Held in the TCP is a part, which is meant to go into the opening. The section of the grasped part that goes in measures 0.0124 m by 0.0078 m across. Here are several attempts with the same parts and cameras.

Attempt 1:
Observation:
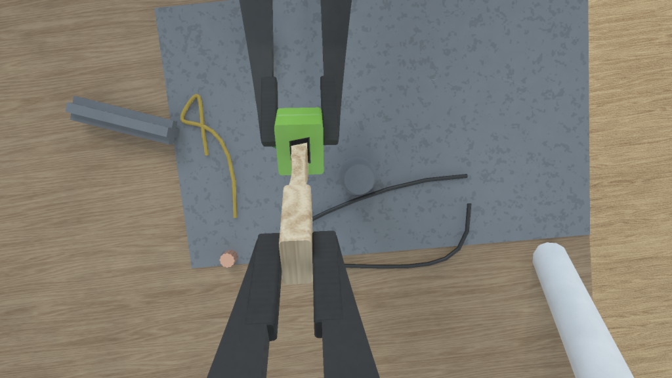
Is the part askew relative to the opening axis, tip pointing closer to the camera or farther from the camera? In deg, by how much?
0 degrees
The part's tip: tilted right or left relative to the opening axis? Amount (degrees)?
0 degrees
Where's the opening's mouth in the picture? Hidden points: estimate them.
[300, 150]
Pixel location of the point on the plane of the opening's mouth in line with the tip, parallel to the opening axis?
[300, 150]

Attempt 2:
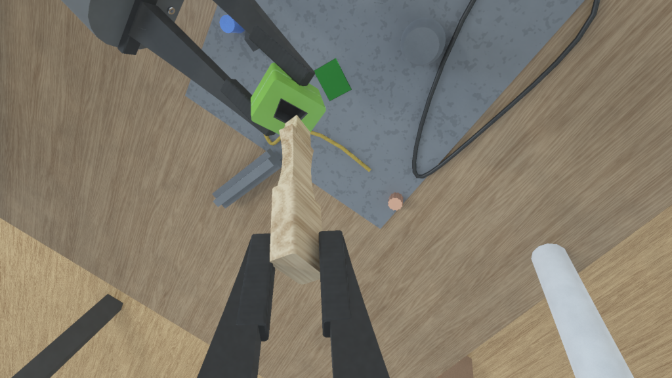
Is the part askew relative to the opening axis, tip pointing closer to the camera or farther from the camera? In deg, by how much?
closer, 9 degrees
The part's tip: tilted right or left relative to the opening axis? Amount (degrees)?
right, 7 degrees
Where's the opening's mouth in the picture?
[289, 114]
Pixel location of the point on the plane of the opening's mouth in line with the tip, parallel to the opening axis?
[295, 119]

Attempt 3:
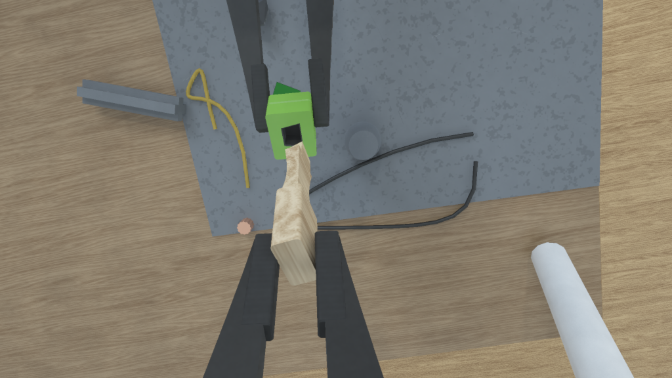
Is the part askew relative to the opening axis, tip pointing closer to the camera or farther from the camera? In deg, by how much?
farther, 7 degrees
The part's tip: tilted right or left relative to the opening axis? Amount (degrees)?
0 degrees
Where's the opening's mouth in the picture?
[292, 136]
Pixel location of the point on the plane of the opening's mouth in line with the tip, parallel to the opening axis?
[299, 135]

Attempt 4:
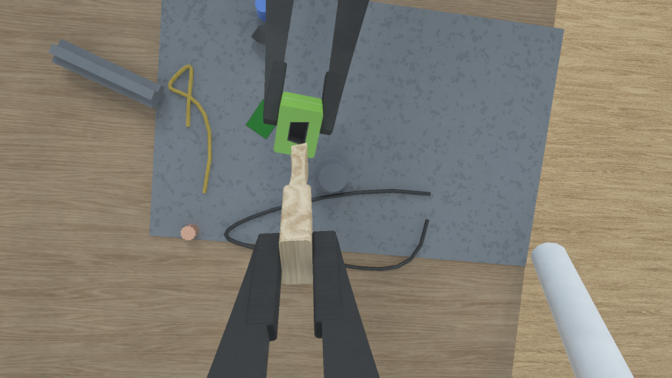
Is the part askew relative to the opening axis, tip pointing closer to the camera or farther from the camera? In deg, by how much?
0 degrees
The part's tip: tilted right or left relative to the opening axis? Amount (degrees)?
left, 1 degree
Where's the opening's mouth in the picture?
[297, 133]
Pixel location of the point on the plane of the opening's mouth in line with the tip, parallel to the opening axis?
[301, 132]

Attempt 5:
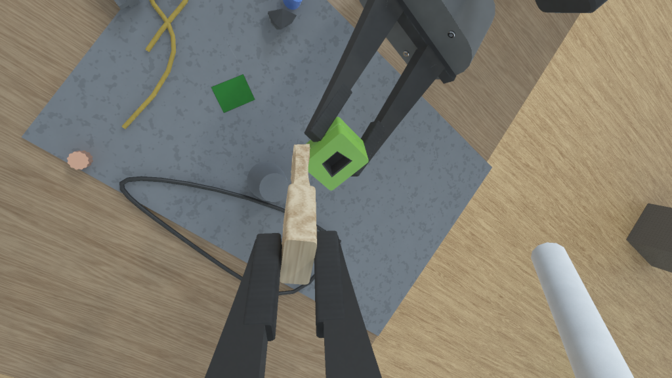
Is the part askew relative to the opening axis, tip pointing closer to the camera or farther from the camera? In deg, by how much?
0 degrees
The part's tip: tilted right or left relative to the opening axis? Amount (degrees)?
0 degrees
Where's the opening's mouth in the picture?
[335, 163]
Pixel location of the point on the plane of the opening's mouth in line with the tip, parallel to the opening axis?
[300, 145]

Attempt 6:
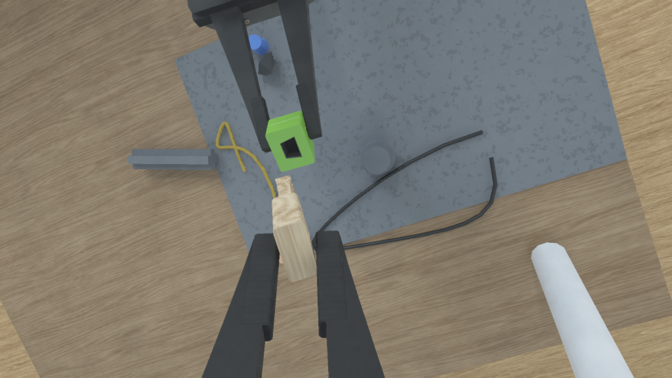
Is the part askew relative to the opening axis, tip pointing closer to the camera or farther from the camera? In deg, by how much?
farther, 19 degrees
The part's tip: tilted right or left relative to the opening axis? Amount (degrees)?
left, 4 degrees
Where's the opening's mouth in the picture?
[290, 149]
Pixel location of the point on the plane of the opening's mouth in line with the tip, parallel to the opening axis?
[289, 147]

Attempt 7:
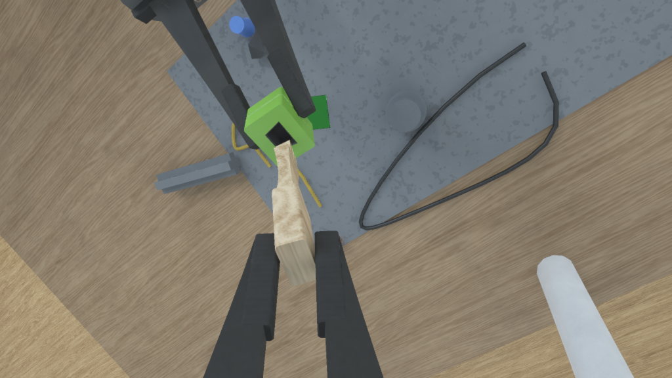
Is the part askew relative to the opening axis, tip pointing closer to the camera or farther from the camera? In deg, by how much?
farther, 3 degrees
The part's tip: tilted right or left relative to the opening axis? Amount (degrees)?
left, 3 degrees
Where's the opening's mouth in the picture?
[280, 137]
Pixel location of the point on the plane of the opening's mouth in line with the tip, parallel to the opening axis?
[285, 145]

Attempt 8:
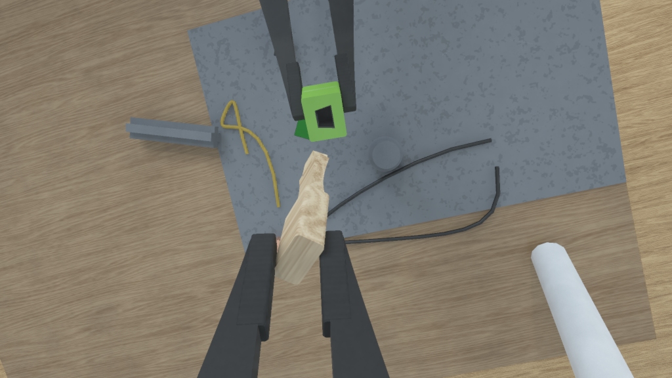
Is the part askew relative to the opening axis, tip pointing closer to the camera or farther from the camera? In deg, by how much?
farther, 3 degrees
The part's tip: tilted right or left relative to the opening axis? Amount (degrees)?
right, 5 degrees
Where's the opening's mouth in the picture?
[324, 118]
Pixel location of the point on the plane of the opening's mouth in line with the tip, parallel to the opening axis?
[315, 124]
